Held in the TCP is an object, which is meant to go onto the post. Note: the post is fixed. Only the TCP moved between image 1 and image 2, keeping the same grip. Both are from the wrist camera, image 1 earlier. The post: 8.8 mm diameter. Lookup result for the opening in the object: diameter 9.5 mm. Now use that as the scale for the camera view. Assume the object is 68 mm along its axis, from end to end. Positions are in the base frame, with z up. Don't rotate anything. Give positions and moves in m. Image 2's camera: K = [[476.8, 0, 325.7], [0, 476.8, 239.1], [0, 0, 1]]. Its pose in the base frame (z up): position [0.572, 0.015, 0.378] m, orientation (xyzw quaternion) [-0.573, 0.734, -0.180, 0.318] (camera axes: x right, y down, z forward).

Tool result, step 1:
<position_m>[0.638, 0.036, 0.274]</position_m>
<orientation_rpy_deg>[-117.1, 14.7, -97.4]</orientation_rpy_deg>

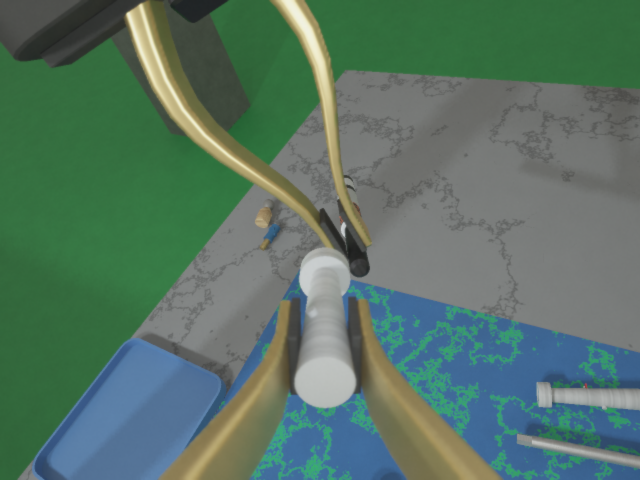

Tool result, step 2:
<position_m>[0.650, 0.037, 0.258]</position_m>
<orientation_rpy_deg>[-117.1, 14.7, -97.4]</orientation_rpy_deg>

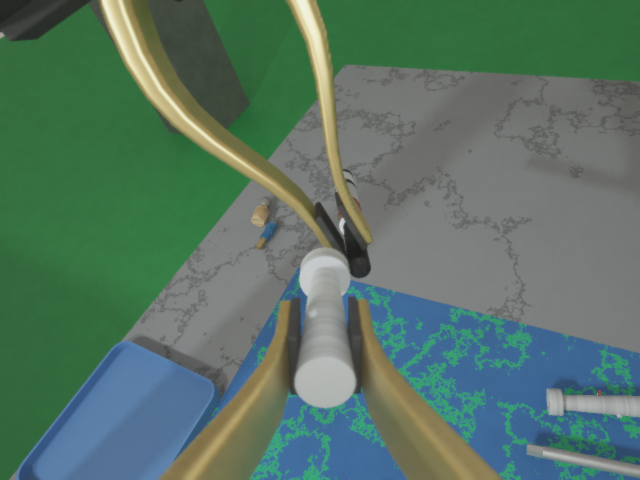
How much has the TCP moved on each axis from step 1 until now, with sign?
[0.012, 0.001, -0.016]
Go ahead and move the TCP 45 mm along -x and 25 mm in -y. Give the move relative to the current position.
[-0.045, -0.025, 0.000]
